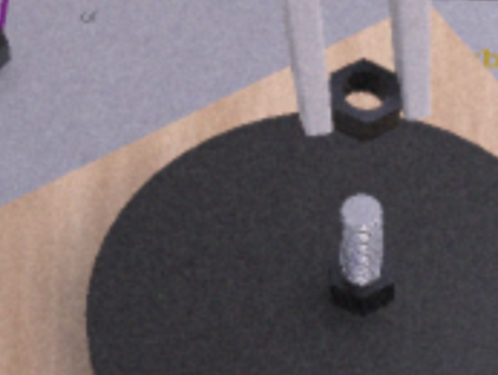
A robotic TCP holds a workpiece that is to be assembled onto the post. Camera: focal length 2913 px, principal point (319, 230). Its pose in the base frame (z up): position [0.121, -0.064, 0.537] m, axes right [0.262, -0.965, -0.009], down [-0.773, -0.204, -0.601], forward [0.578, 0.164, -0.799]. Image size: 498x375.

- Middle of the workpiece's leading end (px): (362, 111)
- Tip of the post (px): (361, 209)
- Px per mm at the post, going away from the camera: 4.1
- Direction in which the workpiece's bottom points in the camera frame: [-0.08, 0.54, 0.84]
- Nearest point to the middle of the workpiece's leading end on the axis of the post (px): (362, 111)
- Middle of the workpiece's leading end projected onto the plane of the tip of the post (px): (361, 210)
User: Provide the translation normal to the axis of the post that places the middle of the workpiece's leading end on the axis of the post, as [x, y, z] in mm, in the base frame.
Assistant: [0.1, 0.0, 0.0]
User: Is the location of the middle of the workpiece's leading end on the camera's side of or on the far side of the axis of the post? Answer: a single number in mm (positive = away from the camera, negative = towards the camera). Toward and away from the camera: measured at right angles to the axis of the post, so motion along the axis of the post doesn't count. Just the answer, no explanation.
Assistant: -0.1
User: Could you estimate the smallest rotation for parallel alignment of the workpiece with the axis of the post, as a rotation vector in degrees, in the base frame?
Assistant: [-6, 2, 0]
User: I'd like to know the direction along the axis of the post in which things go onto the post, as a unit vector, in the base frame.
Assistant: [0.00, 0.00, -1.00]
